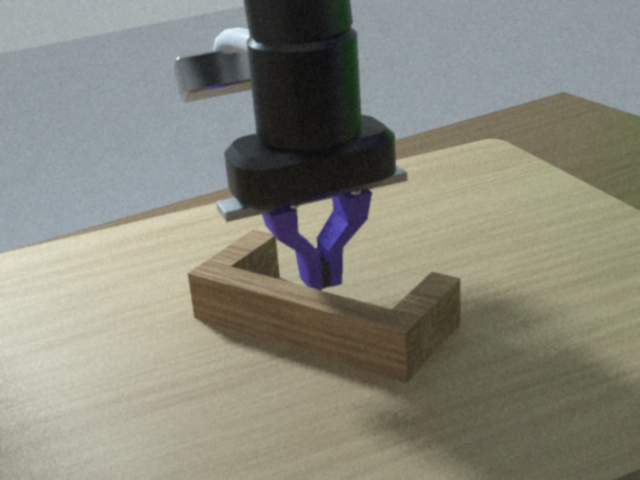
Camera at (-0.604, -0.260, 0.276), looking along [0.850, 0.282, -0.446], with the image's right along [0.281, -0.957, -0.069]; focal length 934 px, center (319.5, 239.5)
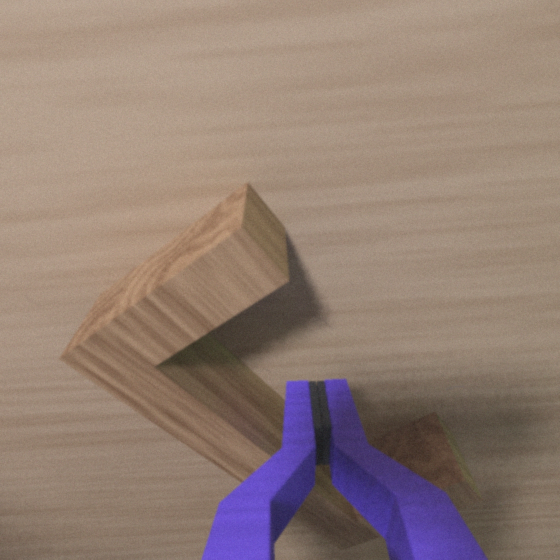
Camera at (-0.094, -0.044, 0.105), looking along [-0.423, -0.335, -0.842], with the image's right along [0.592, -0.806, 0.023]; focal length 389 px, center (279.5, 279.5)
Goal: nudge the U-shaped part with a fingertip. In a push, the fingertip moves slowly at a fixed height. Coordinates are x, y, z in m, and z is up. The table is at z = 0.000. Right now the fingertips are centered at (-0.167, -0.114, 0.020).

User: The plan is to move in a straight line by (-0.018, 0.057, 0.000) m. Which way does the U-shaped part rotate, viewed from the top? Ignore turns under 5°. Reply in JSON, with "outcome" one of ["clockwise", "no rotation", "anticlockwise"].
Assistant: {"outcome": "anticlockwise"}
